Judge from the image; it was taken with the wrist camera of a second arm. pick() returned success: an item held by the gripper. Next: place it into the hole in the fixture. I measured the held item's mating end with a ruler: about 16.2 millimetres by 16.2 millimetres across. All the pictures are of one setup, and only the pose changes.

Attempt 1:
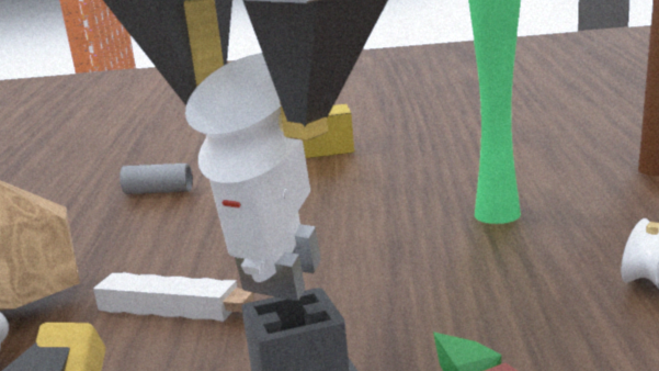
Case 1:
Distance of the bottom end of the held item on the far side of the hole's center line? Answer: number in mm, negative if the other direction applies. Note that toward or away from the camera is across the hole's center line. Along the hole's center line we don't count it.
5.6
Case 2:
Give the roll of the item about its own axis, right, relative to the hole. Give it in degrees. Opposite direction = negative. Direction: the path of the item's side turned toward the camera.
-40
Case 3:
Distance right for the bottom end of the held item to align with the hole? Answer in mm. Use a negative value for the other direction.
1.2
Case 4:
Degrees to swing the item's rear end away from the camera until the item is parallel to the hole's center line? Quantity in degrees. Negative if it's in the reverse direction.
17
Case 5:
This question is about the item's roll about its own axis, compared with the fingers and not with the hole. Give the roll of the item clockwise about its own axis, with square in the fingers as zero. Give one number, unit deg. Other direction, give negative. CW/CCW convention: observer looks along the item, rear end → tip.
-17
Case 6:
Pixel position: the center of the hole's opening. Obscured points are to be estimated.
[291, 312]
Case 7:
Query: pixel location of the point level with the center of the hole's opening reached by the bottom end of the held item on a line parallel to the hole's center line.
[286, 304]
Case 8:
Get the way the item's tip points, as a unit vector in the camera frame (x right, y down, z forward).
[0.09, 0.74, 0.67]

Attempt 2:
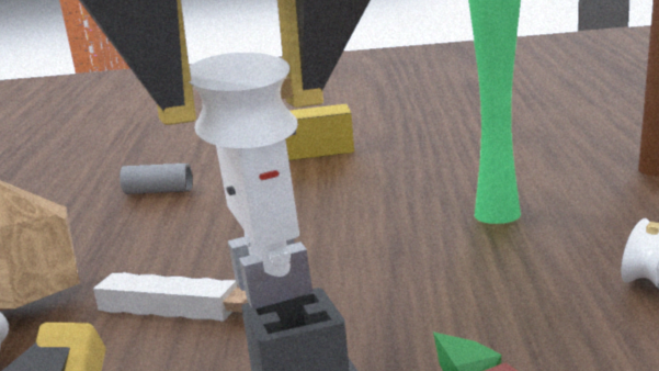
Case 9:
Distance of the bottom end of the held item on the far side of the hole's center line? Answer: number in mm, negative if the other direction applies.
-4.2
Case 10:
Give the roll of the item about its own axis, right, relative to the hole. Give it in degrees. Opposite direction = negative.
3
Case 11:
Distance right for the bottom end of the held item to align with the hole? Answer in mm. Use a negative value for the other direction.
3.9
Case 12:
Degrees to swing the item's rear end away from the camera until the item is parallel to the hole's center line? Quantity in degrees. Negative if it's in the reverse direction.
3
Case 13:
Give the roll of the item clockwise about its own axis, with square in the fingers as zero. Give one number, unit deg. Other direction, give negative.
0
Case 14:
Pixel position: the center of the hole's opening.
[291, 312]
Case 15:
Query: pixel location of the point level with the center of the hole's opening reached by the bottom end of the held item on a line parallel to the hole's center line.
[278, 322]
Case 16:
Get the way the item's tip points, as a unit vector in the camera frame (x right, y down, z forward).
[0.10, 0.88, 0.47]

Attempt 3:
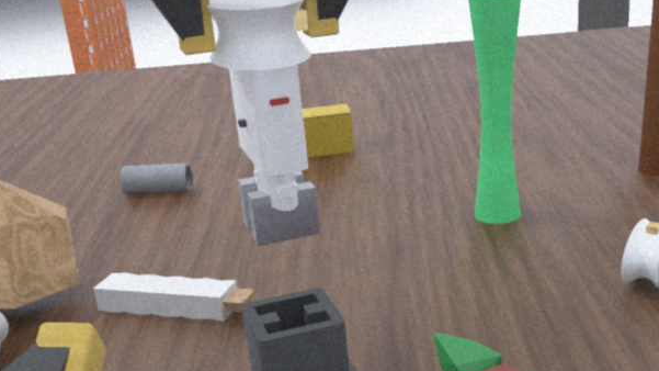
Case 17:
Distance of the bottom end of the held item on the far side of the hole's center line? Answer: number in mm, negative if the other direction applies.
0.0
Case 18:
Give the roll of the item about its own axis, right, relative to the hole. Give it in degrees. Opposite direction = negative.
0
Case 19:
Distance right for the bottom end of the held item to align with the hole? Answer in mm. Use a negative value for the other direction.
0.0
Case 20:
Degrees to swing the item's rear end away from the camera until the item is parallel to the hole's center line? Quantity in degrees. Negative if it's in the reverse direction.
0
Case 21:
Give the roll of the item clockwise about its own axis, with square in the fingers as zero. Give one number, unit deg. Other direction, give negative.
0
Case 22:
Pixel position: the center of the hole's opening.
[291, 312]
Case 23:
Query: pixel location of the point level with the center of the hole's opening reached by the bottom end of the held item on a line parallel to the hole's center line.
[291, 312]
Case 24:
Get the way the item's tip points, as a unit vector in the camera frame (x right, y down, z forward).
[0.08, 0.90, 0.42]

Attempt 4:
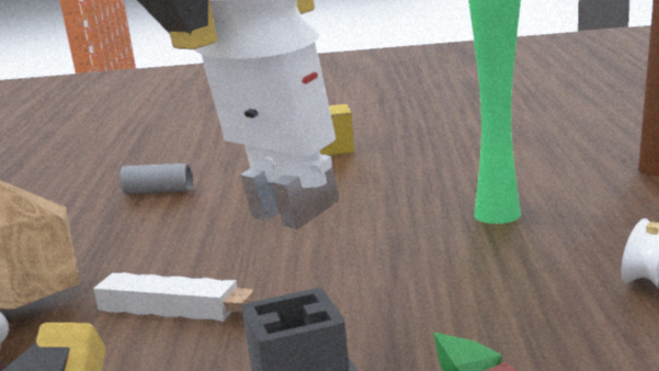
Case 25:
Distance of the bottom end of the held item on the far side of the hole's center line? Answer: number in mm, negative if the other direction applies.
0.0
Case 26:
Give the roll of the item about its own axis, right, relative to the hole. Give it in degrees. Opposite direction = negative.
30
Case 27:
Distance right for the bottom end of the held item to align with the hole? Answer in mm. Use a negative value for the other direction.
-4.3
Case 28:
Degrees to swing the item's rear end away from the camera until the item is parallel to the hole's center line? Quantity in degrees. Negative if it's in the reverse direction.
6
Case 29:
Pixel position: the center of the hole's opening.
[291, 312]
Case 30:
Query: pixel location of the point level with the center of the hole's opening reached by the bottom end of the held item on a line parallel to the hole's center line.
[307, 310]
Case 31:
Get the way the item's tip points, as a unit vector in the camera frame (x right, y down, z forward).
[0.18, 0.84, 0.52]

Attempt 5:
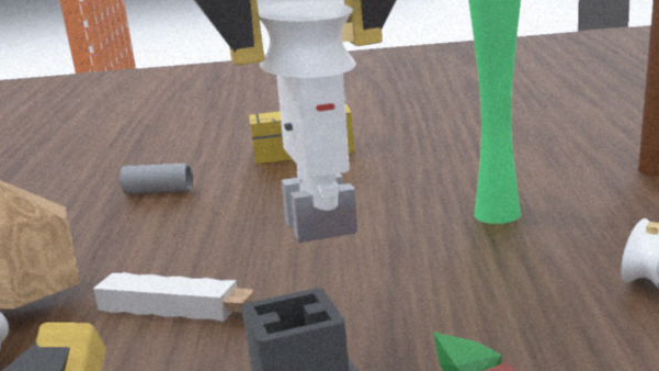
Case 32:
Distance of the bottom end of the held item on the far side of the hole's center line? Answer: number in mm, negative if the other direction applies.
11.8
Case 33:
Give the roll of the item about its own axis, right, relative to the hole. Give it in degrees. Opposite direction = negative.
-2
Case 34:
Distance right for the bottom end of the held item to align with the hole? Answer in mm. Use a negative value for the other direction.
-10.4
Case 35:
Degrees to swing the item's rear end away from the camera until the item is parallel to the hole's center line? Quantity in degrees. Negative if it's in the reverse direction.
-1
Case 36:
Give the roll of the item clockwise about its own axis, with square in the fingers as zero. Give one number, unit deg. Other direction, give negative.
0
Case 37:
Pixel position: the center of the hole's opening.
[291, 312]
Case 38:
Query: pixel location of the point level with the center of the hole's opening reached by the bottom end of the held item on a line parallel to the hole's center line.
[327, 289]
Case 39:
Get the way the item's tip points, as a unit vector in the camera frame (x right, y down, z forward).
[0.06, 0.91, 0.41]

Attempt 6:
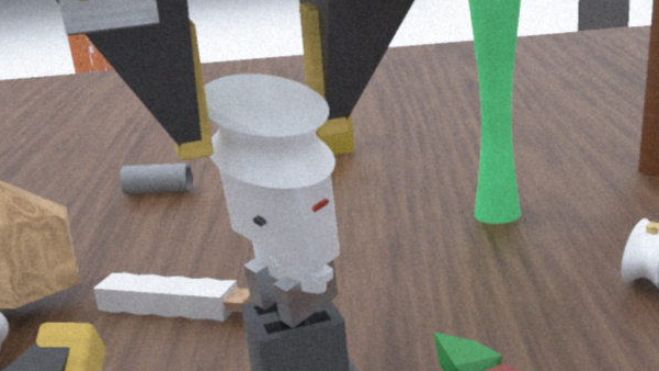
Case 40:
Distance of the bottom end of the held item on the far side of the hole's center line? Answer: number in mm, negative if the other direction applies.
-4.4
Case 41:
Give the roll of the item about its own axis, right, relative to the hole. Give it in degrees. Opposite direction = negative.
26
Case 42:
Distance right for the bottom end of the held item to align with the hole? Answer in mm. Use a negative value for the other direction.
-1.2
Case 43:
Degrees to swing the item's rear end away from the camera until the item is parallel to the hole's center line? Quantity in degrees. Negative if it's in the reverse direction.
14
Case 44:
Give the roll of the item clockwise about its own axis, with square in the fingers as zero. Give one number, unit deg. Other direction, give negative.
-27
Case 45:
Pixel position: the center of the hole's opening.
[291, 312]
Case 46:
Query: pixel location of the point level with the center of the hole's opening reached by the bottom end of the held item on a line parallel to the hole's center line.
[297, 319]
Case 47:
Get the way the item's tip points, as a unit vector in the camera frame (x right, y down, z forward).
[0.08, 0.77, 0.63]
